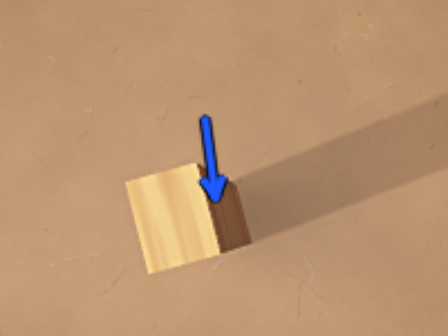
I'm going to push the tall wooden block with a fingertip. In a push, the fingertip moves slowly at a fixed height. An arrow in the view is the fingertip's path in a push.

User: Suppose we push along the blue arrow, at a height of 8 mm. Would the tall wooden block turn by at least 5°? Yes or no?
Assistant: No

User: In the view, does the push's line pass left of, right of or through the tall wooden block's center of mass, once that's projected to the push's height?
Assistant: Through it

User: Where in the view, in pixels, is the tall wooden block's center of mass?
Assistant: (202, 219)

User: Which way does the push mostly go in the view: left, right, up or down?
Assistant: down

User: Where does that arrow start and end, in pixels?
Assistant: From (205, 119) to (215, 197)
